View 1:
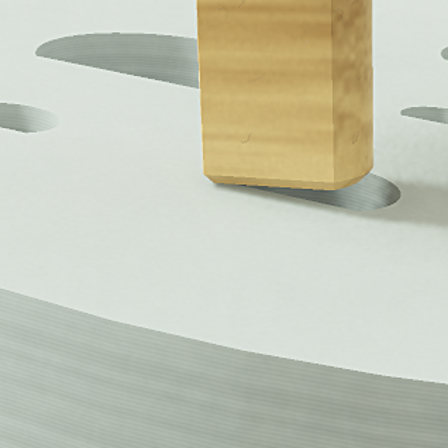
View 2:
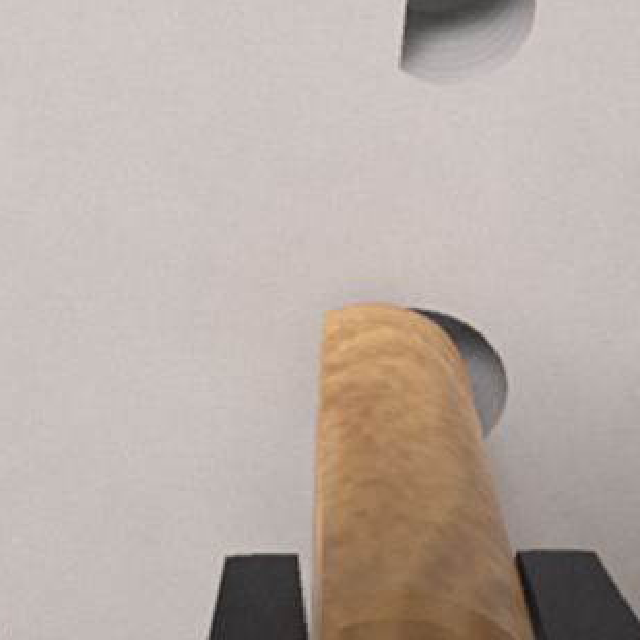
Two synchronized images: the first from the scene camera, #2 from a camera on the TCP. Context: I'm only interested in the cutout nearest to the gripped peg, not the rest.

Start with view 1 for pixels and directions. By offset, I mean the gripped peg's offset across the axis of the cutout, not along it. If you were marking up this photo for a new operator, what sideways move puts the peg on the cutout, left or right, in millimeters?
Right, 3.0 mm

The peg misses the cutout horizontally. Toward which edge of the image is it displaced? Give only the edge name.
left

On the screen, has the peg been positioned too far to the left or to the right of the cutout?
It has been positioned too far to the left.

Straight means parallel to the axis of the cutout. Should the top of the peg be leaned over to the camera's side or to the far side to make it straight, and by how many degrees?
To the camera's side, 3 degrees.

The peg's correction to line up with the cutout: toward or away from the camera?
Away

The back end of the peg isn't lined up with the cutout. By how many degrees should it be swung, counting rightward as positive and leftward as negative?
+8°

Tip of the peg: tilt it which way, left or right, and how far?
8° to the left
